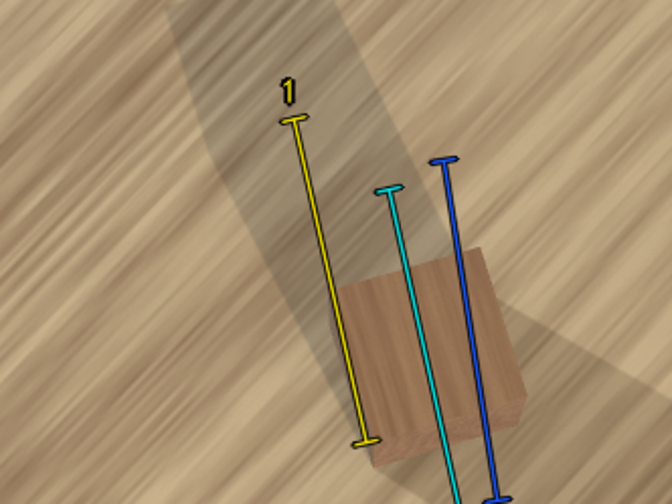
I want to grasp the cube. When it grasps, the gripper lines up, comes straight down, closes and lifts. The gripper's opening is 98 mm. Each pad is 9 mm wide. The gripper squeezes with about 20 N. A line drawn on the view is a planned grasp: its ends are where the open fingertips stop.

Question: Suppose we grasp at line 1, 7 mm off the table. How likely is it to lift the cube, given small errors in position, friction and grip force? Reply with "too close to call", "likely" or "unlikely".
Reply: unlikely
